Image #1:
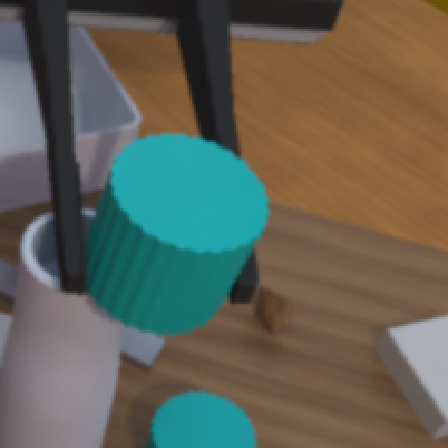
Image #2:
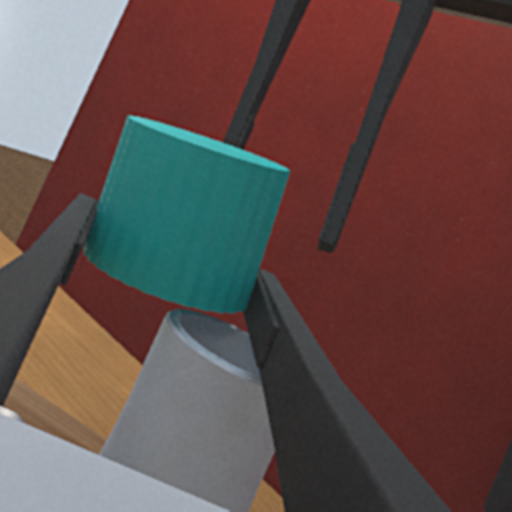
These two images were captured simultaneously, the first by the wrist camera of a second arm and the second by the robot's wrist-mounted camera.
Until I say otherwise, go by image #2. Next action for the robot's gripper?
Tilt the held part's upper end 6.5° right, pivoting on its lower end. Move the held part 17.8 mm right and 8.5 mm closer to the camera. Then push it straight on.
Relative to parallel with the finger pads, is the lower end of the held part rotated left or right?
Right
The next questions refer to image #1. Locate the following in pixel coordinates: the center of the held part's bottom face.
(152, 275)
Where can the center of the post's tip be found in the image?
(79, 248)
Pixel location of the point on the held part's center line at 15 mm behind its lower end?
(171, 232)
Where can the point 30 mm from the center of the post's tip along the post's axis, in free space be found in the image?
(94, 155)
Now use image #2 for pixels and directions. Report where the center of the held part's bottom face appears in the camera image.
(164, 276)
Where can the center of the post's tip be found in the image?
(234, 346)
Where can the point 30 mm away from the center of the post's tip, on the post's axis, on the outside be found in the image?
(300, 200)
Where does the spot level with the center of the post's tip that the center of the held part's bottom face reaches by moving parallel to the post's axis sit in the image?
(157, 293)
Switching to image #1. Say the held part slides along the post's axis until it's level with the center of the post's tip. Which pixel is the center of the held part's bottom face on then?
(149, 285)
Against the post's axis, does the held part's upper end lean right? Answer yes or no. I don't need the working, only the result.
Yes
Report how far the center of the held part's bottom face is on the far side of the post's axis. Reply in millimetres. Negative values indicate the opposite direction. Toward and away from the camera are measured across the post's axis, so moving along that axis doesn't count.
-7.4
